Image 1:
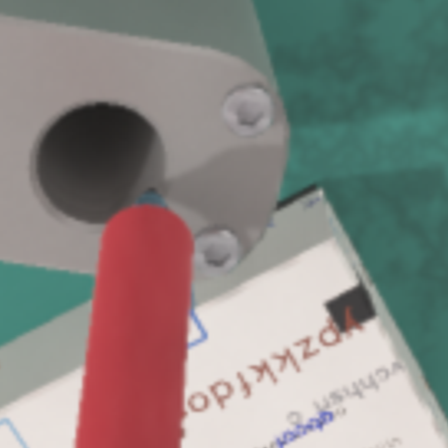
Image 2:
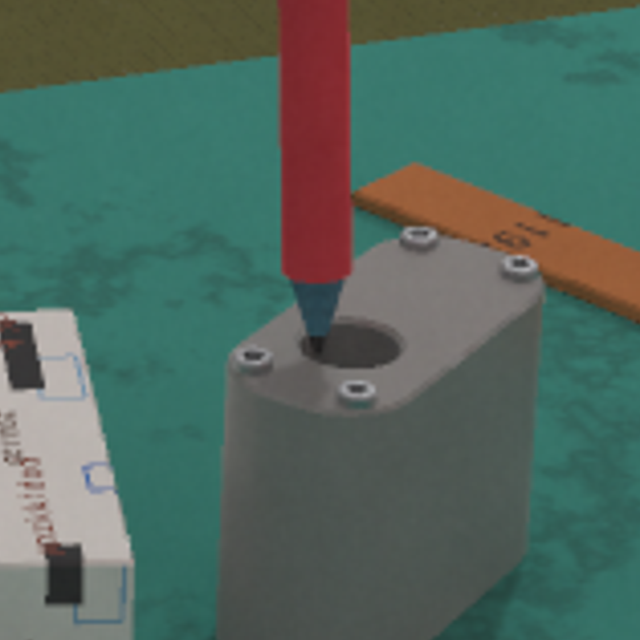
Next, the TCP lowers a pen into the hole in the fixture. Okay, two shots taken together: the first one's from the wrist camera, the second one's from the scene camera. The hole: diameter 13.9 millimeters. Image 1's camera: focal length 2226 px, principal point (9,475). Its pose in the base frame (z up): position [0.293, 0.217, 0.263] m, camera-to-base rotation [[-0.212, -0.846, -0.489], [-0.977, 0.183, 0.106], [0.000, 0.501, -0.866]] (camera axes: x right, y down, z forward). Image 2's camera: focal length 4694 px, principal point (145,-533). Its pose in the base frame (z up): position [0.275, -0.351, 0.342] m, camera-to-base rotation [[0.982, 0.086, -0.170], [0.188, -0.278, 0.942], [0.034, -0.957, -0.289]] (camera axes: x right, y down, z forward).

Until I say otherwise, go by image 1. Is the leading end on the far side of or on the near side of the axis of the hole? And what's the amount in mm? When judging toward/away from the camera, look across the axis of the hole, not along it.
3.3 mm to the far side
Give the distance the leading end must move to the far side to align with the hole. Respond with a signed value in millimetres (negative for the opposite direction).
-3.3
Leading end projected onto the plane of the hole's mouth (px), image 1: (152,190)
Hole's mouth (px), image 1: (101,167)
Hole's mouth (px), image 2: (350,342)
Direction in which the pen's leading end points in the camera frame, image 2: [0.02, 0.99, 0.16]
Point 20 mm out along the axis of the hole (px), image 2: (357,210)
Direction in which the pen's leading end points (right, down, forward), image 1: [0.10, -0.58, 0.81]
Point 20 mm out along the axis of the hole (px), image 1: (108,244)
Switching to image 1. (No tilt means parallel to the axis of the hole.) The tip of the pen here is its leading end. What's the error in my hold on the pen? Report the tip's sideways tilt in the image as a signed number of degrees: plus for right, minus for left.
6°
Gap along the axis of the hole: 0.2 mm
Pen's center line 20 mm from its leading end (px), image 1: (143,287)
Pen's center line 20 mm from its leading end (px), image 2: (316,213)
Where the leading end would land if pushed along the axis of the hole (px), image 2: (318,355)
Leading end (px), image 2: (318,353)
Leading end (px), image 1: (152,190)
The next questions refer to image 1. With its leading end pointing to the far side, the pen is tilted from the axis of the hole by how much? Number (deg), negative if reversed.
-5
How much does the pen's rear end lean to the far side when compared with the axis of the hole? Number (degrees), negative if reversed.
5
